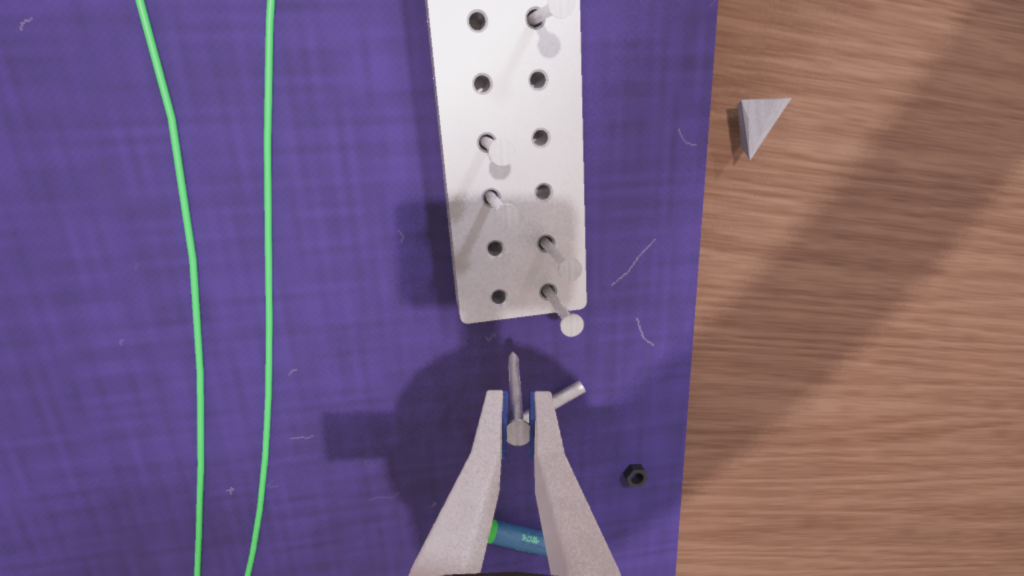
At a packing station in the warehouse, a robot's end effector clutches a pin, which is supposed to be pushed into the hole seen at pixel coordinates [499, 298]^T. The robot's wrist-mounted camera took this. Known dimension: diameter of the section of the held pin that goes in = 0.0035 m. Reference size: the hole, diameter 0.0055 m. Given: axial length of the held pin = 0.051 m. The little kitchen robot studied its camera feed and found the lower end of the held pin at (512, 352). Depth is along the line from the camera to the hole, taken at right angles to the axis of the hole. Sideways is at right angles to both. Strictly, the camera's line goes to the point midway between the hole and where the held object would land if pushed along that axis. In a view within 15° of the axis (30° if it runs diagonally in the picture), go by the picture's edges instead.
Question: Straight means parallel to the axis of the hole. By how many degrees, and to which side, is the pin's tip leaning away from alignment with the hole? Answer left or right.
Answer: 8 degrees, right
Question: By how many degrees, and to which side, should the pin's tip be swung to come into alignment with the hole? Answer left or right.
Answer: 8 degrees, left
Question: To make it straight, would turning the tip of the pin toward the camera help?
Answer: Yes
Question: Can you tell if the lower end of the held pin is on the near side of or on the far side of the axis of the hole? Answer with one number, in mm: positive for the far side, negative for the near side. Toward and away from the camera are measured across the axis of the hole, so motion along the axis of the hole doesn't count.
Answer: +14
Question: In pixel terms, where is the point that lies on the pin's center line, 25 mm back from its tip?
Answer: (515, 386)
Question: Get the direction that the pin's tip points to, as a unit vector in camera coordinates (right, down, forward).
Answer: [-0.03, -0.32, 0.95]
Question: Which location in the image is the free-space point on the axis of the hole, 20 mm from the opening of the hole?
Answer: (507, 317)
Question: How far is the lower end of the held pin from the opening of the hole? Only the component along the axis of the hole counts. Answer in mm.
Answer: 18 mm
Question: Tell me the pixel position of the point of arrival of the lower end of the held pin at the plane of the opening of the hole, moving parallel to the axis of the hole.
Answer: (504, 331)
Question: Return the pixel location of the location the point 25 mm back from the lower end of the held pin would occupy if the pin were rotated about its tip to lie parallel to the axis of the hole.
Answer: (526, 386)
